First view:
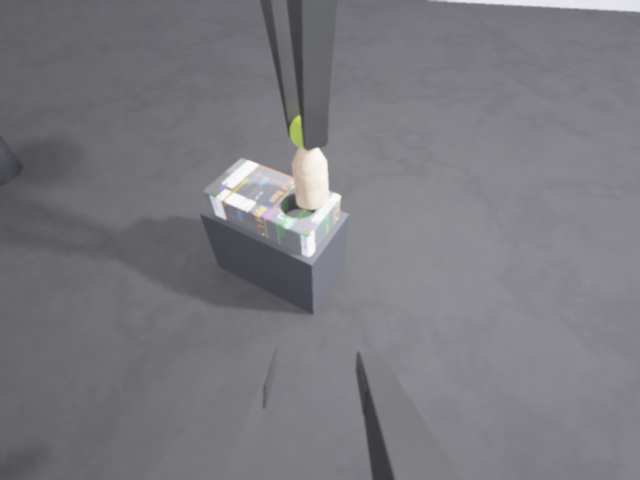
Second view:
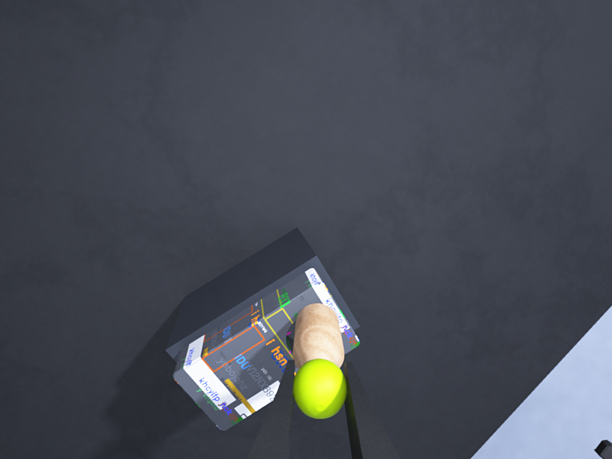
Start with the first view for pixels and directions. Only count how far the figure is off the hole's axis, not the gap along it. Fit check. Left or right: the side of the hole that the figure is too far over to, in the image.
Right

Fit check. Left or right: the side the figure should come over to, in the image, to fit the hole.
Left

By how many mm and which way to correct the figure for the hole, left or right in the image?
9 mm left

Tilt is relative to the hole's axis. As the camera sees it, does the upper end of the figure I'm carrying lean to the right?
No

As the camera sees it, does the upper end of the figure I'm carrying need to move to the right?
Yes

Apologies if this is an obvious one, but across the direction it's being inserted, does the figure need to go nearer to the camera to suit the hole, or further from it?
nearer

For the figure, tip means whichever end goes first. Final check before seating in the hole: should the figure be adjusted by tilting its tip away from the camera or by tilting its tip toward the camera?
It should be adjusted by tilting its tip 12° away from the camera.

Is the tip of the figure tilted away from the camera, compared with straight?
No

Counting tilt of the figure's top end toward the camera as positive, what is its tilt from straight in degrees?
-12°
